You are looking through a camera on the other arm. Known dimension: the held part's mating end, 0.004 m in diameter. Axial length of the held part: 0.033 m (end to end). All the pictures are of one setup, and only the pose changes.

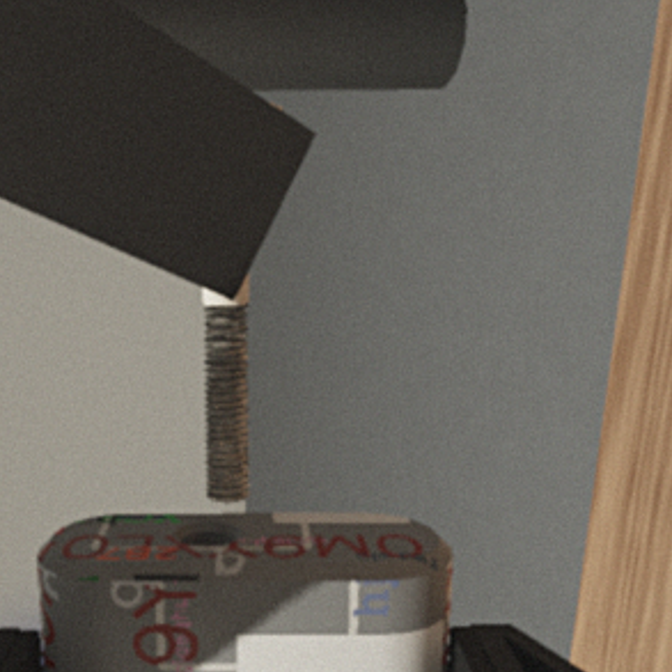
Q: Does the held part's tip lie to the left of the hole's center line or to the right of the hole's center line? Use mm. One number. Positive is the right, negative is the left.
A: 1.8
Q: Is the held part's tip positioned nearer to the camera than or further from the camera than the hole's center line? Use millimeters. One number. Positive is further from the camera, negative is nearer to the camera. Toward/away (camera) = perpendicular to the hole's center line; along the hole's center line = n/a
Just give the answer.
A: 0.5
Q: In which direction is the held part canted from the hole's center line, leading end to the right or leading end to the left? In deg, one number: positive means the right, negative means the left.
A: 0
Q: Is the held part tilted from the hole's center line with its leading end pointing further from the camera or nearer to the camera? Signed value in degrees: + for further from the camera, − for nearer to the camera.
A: 0
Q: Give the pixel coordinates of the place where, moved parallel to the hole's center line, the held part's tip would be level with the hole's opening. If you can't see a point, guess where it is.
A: (228, 531)

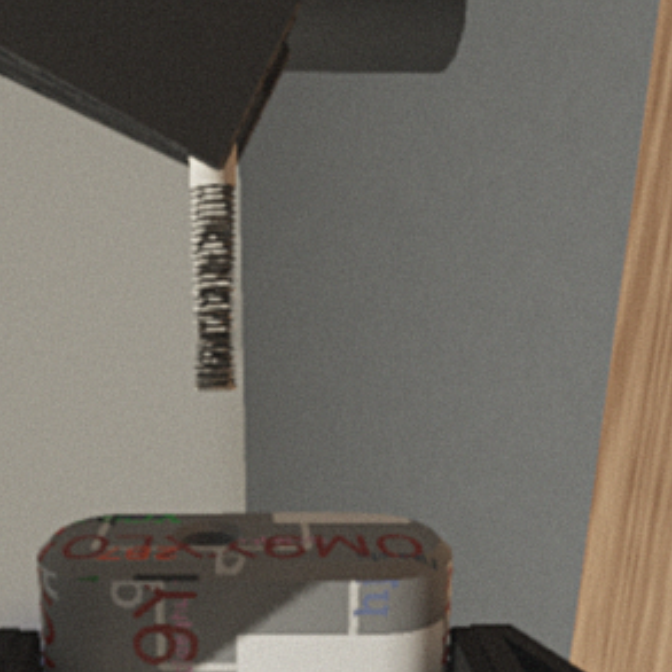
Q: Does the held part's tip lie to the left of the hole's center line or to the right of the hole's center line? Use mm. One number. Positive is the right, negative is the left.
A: 0.9
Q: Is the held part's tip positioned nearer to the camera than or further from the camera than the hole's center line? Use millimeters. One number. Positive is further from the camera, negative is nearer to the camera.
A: 0.9
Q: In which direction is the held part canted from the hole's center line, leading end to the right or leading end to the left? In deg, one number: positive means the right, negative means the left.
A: 0
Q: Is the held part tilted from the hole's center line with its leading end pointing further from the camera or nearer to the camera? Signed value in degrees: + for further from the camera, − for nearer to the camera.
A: -5
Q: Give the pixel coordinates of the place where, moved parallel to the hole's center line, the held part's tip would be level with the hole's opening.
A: (217, 529)

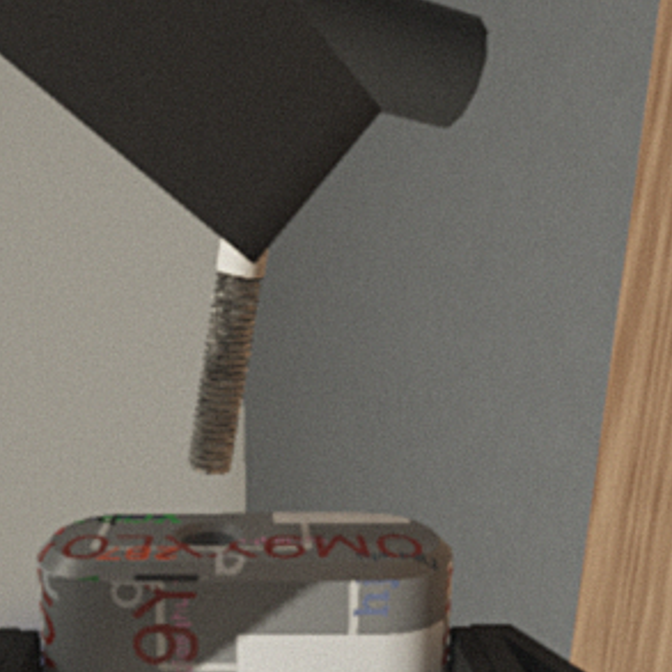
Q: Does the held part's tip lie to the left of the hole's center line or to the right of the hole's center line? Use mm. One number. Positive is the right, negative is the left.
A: 0.1
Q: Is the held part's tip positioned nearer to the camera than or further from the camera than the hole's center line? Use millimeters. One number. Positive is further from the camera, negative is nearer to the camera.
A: -0.4
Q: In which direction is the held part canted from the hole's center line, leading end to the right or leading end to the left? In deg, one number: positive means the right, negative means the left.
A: -9
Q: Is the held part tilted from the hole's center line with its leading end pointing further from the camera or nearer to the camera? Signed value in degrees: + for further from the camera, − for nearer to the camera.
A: 6
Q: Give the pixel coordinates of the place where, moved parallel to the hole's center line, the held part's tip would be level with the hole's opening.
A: (209, 534)
